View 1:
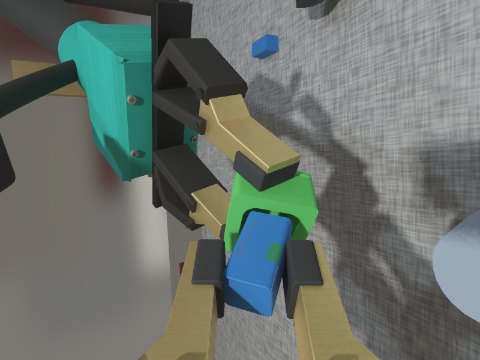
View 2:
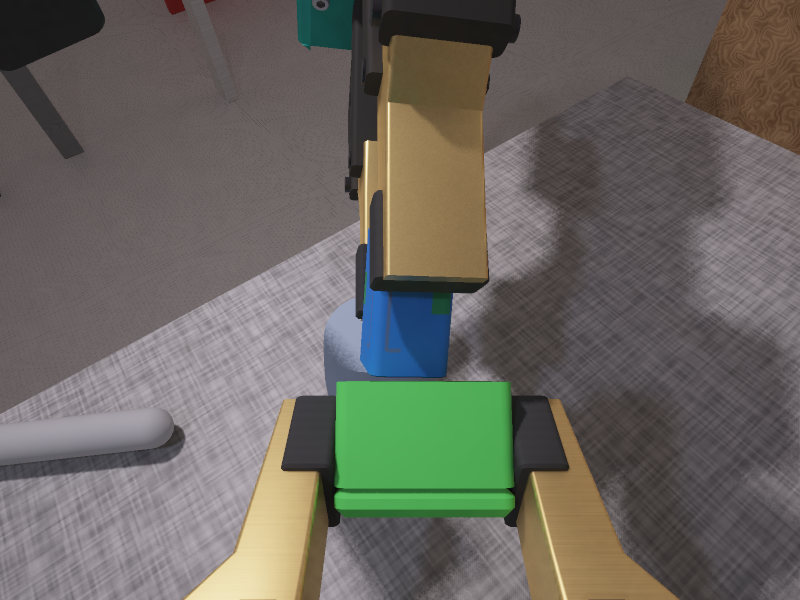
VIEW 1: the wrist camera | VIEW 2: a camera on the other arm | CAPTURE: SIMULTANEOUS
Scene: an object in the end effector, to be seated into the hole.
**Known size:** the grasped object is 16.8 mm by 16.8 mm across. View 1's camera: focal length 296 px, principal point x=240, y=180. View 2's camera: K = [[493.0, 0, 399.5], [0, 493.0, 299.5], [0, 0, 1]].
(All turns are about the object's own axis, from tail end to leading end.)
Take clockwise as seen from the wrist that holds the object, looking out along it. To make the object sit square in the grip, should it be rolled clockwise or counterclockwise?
Clockwise
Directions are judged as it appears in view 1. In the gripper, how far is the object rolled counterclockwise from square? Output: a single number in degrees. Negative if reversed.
3.3
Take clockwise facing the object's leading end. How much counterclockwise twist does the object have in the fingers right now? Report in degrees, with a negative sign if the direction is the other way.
-3.3
